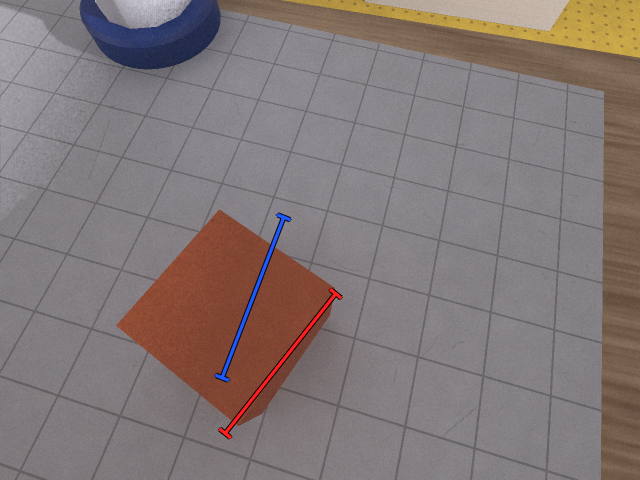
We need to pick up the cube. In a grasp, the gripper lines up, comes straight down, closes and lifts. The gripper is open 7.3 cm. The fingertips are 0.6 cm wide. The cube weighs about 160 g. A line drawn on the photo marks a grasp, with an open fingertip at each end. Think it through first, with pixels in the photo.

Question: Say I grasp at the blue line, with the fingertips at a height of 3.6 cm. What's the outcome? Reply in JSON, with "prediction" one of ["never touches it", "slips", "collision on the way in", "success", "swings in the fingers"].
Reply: Open fingertips: (222, 377) and (283, 217)
Way in: a finger hits the cube at (214, 380).
Answer: {"prediction": "collision on the way in"}
